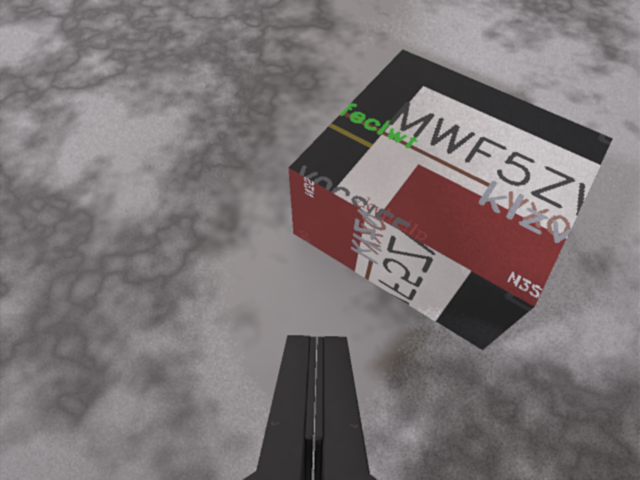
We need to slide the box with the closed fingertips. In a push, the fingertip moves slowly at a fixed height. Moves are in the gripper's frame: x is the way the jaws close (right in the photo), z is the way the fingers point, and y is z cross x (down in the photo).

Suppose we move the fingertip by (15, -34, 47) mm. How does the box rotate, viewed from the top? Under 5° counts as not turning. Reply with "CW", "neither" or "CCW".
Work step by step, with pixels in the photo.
The push goes from (316, 359) to (369, 175).
In the photo, it goes mostly up.
The center of mass is at (440, 190). Projected to the push's height, it's at (446, 174).
The push's line passes left of the center of mass.
Pushing up, left of the center of mass, turns it clockwise.
Answer: CW

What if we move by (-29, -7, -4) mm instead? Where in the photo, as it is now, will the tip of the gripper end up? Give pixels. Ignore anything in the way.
(189, 343)

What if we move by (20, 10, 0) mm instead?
(394, 394)

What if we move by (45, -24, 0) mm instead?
(522, 278)
